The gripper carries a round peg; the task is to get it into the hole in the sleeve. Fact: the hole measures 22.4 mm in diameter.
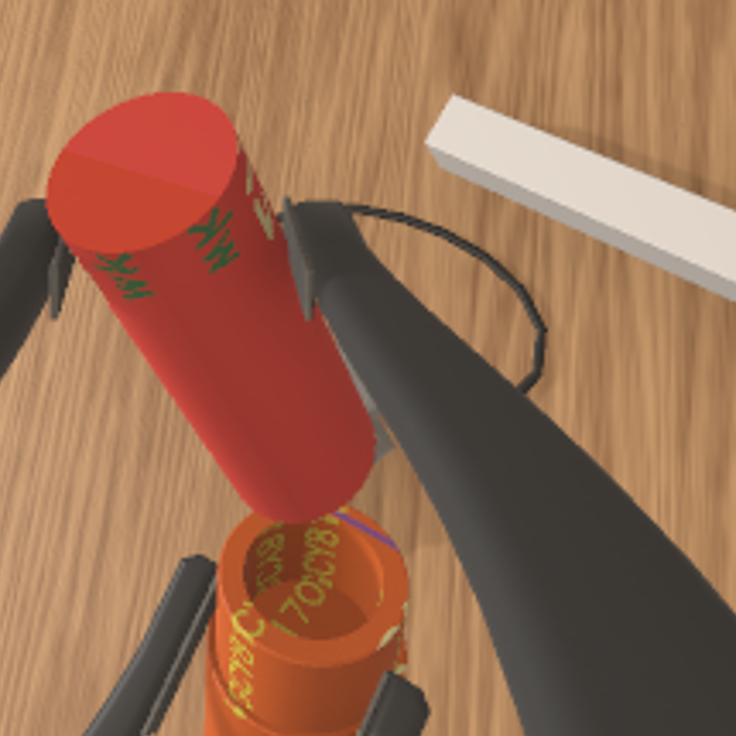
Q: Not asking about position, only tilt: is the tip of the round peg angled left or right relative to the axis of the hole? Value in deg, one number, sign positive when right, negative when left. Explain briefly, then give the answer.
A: Tip at x=300, y=448
50 mm back along its center line: x=184, y=245
If it were straight, that would be at x=324, y=164
The difference has a component of 127.4 px left
At about 8.55 px/mm, that's 127.4 / 8.55 = 14.9 mm
Its rear end leans asin(14.9 / 50) = 17° that way, so its tip points right
Answer: 17
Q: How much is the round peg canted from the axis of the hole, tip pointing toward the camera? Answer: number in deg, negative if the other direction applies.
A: -15
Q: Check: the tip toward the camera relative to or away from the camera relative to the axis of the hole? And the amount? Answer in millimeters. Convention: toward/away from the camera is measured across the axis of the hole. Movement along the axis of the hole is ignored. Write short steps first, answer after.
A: Tip at x=300, y=448, hole at x=313, y=574
Gap along the axis ≈ 33.0 mm
Pushed straight in, it lands at x=288, y=591
Its miss has a component of 20.1 px toward the camera
Scale that way ≈ 5.59 px/mm
Offset = 20.1 / 5.59 = 3.6 mm
Answer: 3.6 mm toward
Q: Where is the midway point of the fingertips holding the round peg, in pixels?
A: x=182, y=216
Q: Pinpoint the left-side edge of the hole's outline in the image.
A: x=243, y=564
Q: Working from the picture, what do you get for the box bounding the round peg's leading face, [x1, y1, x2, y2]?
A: [228, 380, 375, 523]
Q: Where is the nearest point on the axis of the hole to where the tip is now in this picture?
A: x=327, y=432
